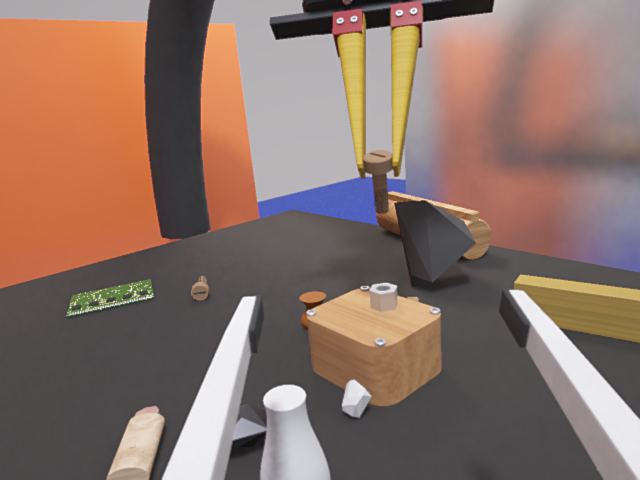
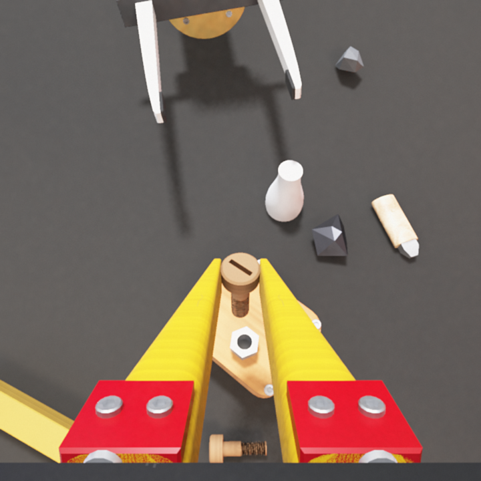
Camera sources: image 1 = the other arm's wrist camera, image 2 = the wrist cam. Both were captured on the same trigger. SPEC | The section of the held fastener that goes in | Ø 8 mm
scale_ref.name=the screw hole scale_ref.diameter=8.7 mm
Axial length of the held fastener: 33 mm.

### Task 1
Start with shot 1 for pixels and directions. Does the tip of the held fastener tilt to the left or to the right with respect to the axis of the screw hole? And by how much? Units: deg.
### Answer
right, 1°
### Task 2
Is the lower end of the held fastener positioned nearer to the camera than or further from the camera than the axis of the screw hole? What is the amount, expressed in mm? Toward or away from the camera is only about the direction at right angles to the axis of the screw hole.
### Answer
nearer, 5.9 mm
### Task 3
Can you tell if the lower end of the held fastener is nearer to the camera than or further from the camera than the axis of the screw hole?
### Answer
nearer
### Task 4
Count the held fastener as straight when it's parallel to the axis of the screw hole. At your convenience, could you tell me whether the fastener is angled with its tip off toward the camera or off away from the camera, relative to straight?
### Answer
Away
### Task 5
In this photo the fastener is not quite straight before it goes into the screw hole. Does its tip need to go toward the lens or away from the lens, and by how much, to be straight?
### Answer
Toward the lens, 16°
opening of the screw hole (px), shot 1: [383, 288]
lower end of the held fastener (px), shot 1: [382, 210]
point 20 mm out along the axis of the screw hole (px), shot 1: [381, 256]
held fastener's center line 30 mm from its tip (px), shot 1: [378, 160]
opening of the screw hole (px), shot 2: [244, 341]
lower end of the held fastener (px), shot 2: [240, 310]
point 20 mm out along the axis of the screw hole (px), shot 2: [244, 335]
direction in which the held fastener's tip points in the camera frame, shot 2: [0.00, 0.64, 0.77]
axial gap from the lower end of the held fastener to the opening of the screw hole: 48.4 mm
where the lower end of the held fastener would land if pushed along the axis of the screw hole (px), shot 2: [240, 331]
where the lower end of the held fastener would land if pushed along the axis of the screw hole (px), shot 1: [386, 291]
